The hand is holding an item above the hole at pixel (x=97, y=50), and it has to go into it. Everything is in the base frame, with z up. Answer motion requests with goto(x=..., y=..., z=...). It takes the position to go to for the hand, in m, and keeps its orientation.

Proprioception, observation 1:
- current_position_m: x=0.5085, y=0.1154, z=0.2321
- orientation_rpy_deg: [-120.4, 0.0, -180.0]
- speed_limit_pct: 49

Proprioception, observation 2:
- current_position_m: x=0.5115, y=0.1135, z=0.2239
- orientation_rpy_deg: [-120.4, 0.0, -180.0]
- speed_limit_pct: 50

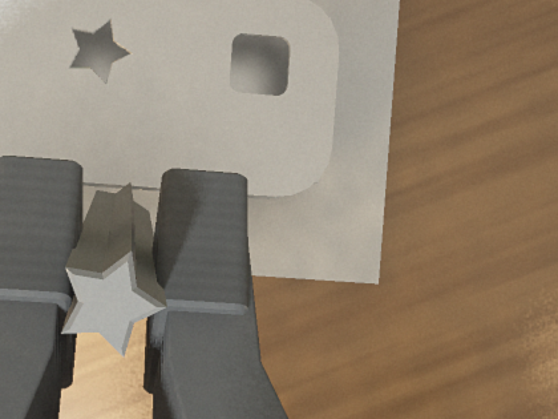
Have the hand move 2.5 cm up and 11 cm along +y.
goto(x=0.5115, y=0.2235, z=0.2489)
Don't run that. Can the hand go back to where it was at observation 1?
goto(x=0.5085, y=0.1154, z=0.2321)
